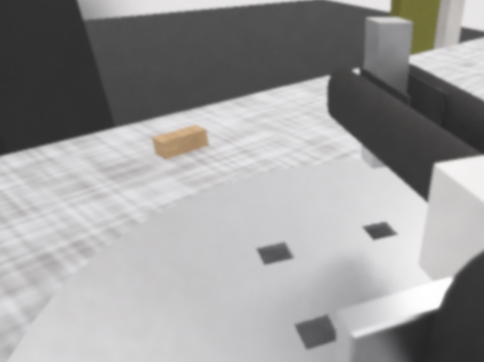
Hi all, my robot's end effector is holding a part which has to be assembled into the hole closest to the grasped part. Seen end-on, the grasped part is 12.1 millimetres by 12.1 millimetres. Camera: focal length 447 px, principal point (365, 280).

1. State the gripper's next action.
Swing the part's tail end 2.7° towards the camera, pivoting on its tip. Roll it 4.6° counterclockwise, as seen from its tail end. Move the part 2.4 mm right and 4.1 mm towards the camera. Then slide it straight in.
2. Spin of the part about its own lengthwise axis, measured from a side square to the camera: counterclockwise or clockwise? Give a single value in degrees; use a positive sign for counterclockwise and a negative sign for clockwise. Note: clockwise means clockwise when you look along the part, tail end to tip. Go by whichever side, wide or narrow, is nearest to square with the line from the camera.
24.2
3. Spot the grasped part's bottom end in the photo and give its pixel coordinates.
(380, 161)
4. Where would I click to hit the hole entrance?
(379, 230)
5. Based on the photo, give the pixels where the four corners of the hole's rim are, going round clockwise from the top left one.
(361, 225), (385, 220), (398, 234), (373, 240)
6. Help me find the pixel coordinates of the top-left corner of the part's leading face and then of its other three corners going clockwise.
(360, 157), (387, 154), (399, 165), (371, 168)
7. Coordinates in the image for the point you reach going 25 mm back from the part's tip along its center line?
(384, 97)
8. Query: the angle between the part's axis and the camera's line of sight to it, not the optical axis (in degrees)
68.5
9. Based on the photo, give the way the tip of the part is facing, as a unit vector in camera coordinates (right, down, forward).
[-0.04, 0.80, 0.59]
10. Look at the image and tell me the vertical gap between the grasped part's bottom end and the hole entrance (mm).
30.3
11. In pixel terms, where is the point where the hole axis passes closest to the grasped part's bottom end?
(385, 166)
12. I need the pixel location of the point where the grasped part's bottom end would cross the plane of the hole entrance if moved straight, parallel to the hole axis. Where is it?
(374, 224)
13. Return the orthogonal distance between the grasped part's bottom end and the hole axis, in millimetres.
4.7
